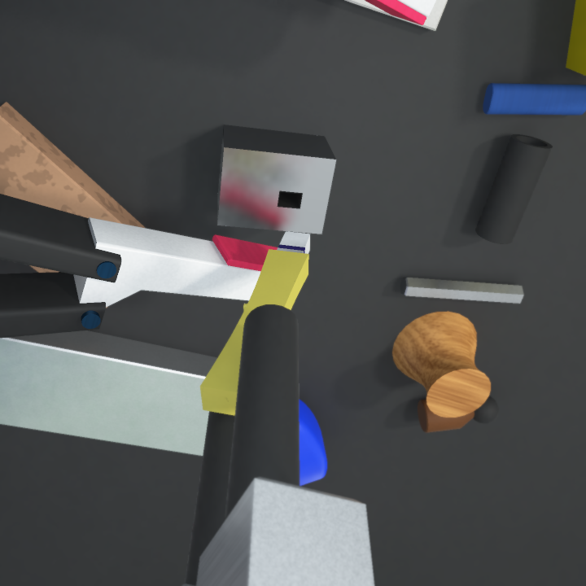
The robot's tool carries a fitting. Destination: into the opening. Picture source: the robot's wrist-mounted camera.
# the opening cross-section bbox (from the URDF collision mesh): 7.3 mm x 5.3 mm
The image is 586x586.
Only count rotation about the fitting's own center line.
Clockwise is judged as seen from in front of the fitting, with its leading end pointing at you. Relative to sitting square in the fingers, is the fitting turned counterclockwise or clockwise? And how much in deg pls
24° clockwise
